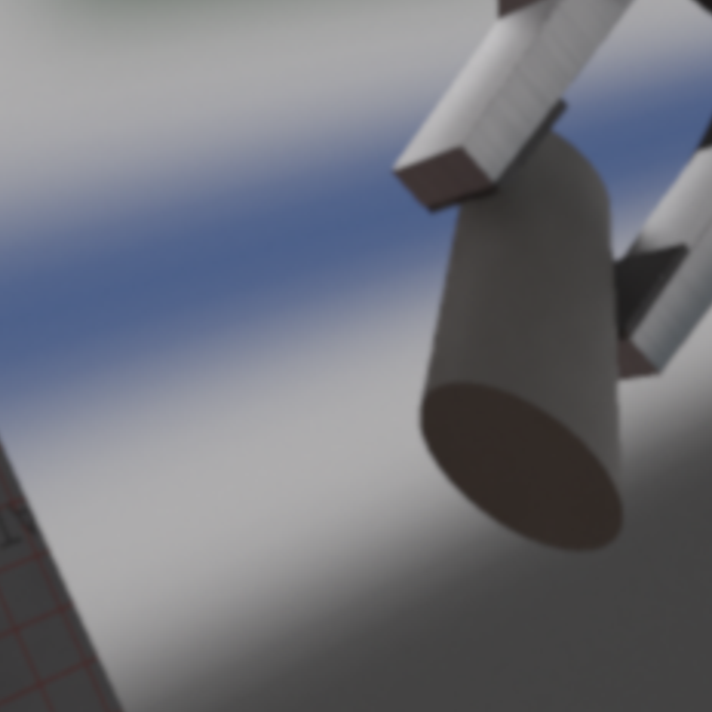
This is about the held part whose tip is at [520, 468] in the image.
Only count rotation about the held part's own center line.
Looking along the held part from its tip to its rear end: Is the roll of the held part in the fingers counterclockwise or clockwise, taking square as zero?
counterclockwise
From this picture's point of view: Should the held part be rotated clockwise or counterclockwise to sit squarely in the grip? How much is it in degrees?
11° clockwise
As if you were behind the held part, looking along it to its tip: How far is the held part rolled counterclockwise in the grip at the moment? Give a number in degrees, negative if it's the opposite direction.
-11
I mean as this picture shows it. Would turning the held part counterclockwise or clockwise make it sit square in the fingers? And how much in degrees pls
11° clockwise
